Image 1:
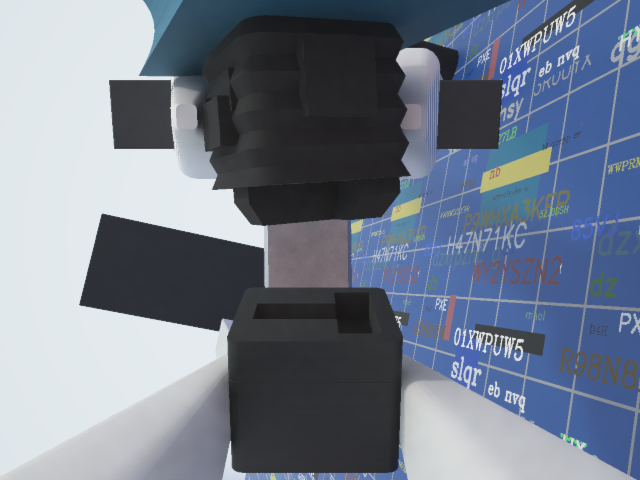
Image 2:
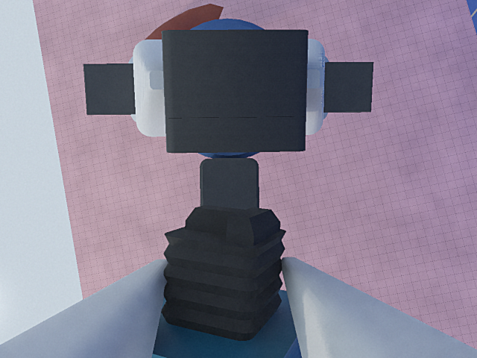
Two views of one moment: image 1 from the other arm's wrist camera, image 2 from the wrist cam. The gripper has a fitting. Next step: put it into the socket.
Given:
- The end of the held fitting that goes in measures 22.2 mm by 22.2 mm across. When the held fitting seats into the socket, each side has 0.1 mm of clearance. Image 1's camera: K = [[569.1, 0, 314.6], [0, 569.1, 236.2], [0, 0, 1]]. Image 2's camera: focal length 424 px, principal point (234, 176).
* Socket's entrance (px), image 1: (315, 310)
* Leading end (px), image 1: (307, 220)
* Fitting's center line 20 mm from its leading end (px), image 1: (299, 97)
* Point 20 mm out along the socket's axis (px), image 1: (315, 205)
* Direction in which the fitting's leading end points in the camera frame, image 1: [0.07, 0.99, 0.09]
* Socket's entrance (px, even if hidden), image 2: (234, 143)
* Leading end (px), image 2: (229, 209)
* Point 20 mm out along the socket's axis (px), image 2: (235, 223)
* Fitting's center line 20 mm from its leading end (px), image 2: (225, 282)
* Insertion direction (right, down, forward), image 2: [-0.01, -0.98, -0.20]
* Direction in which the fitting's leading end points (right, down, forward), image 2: [0.06, -1.00, -0.07]
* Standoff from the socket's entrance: 18.9 mm
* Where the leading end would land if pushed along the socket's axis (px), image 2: (229, 139)
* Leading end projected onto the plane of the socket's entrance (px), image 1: (308, 328)
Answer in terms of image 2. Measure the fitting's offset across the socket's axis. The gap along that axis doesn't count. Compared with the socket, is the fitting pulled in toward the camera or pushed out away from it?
Pushed out
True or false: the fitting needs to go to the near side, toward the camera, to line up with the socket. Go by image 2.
True
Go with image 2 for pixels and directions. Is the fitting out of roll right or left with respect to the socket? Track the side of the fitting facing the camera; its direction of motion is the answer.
Left
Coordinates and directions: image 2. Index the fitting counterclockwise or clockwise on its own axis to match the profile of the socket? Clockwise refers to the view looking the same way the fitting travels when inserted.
Clockwise
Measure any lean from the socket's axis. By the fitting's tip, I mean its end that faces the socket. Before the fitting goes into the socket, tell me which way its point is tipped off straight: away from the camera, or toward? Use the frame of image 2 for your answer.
Away
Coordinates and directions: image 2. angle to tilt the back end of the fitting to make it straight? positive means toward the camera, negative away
-7°
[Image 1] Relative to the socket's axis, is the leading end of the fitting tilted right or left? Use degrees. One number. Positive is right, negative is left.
4
